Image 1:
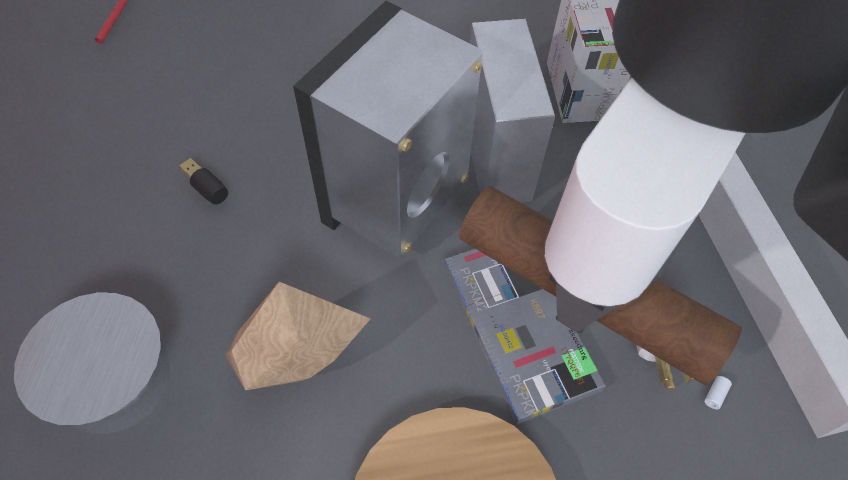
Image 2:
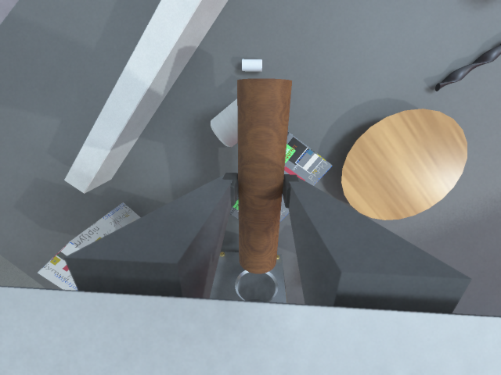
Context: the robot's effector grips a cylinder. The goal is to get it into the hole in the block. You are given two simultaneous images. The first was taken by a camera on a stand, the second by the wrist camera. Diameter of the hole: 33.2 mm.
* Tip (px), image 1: (476, 213)
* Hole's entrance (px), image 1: (428, 185)
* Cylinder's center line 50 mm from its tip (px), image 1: (566, 265)
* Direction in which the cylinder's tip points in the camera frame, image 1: [-0.82, -0.50, 0.28]
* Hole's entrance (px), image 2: (256, 284)
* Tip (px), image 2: (257, 259)
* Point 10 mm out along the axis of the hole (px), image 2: (256, 275)
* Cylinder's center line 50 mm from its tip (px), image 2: (259, 204)
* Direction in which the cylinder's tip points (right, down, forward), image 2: [-0.02, 0.91, 0.40]
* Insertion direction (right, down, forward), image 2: [-0.01, 0.92, 0.40]
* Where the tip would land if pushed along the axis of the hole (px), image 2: (256, 284)
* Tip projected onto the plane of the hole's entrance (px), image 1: (428, 185)
